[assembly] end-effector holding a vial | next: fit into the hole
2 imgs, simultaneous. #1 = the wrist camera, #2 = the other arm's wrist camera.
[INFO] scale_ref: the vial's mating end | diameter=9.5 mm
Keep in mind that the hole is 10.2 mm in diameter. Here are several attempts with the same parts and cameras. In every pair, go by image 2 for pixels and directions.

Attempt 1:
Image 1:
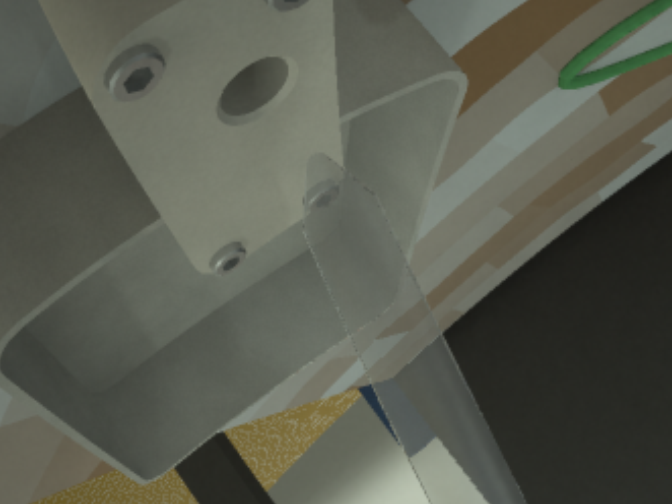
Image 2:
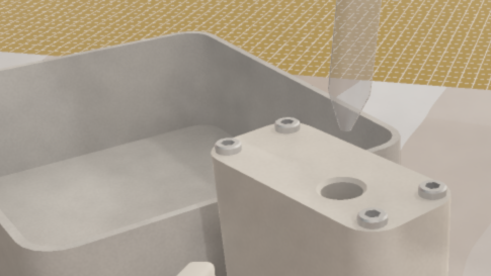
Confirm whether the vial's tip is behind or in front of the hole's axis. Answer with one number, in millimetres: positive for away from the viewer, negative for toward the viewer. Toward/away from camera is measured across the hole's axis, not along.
-2.1

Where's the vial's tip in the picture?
[345, 129]

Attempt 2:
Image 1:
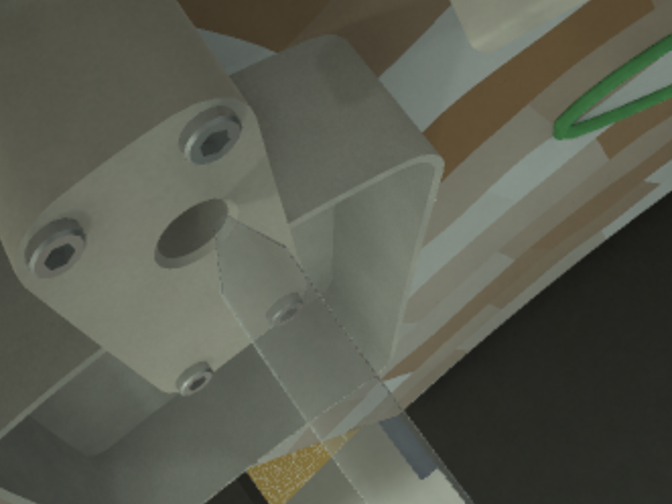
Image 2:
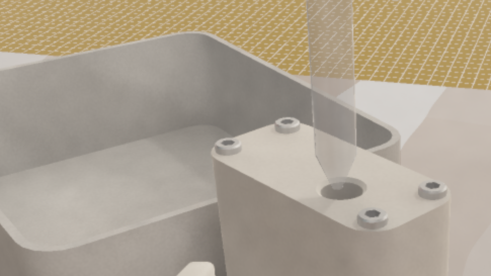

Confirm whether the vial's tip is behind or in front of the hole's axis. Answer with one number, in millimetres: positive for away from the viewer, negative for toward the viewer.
-3.9

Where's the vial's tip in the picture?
[337, 187]

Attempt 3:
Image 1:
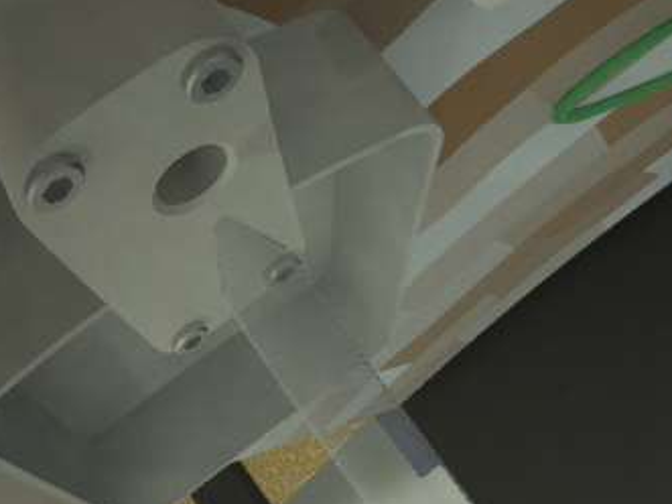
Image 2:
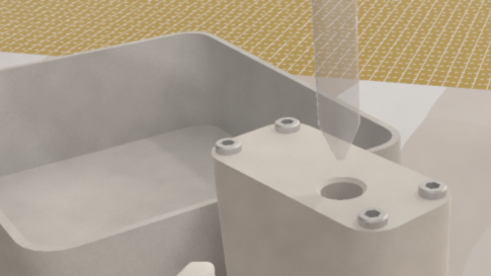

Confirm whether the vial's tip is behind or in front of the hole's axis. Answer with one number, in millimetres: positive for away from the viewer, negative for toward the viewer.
0.0

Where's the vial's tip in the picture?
[340, 157]

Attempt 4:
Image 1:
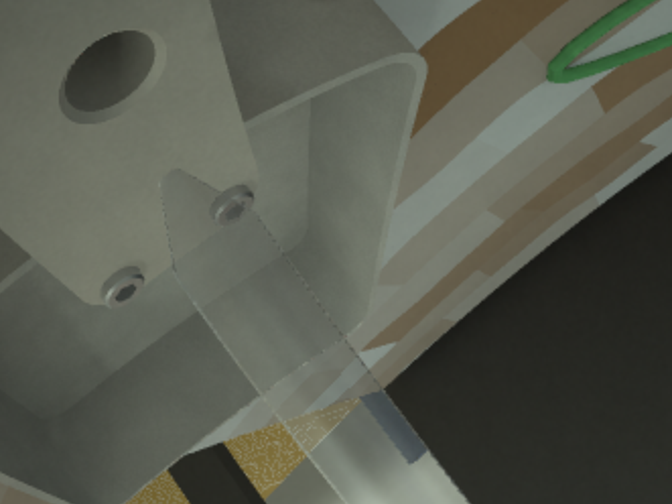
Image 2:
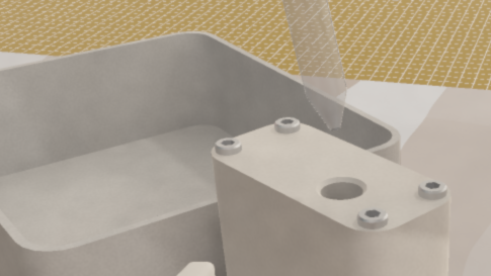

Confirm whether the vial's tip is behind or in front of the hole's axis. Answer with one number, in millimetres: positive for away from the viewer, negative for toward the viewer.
1.3

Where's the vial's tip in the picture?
[335, 129]
